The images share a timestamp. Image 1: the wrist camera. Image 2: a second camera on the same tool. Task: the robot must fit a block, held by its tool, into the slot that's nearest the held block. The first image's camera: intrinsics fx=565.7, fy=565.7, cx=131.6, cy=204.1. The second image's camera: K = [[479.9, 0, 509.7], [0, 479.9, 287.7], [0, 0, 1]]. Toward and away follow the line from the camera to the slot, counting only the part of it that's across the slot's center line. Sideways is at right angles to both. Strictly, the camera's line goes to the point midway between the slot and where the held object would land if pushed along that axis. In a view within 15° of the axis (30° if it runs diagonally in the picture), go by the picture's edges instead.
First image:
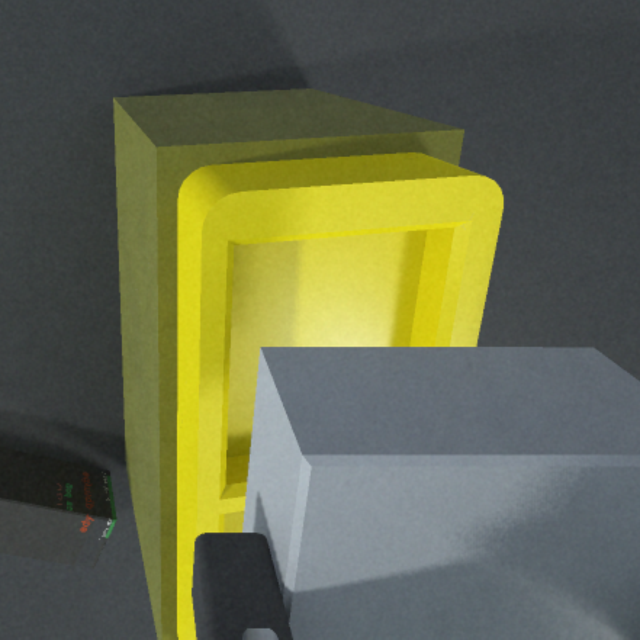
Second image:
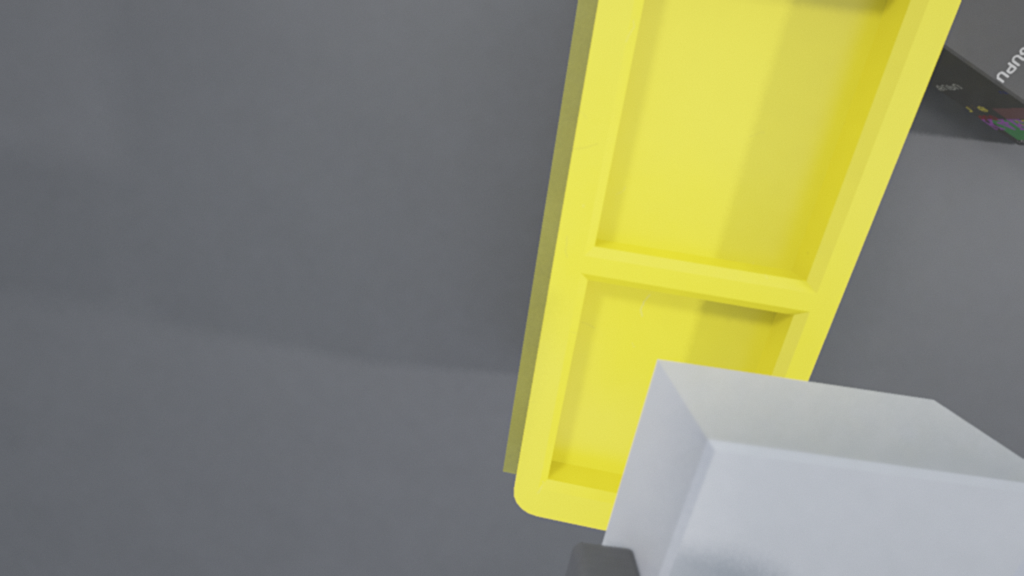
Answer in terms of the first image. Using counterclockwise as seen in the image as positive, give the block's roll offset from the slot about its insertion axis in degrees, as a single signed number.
-1.7
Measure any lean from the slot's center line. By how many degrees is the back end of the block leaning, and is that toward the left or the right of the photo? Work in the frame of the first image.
7.1°, toward the left.
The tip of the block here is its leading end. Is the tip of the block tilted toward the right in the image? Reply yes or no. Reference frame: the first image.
yes
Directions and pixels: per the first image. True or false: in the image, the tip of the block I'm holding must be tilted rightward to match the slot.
False
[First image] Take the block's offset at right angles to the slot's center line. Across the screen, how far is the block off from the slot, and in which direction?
7.6 mm to the left
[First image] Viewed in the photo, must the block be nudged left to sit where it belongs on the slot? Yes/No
No
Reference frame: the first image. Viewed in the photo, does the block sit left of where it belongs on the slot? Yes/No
Yes
